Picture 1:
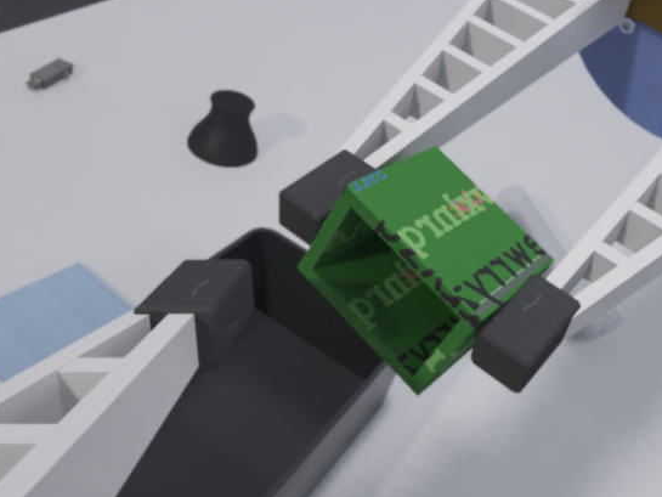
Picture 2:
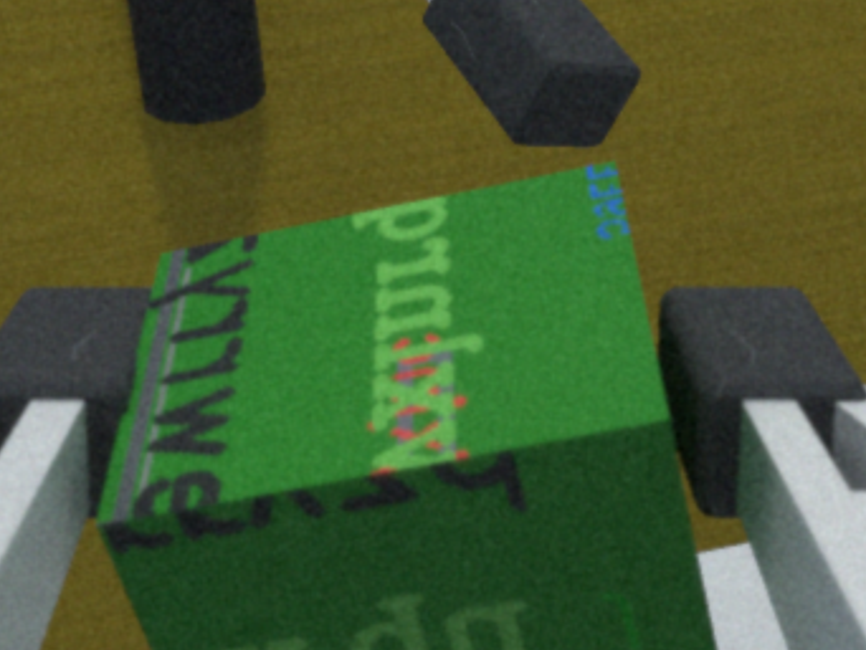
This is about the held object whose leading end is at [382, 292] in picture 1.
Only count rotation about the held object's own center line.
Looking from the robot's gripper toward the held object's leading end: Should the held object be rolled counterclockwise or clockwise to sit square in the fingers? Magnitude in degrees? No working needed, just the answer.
clockwise, 14 degrees
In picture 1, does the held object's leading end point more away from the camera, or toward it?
toward
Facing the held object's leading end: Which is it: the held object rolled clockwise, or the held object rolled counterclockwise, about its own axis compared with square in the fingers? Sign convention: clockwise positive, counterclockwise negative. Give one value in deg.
14
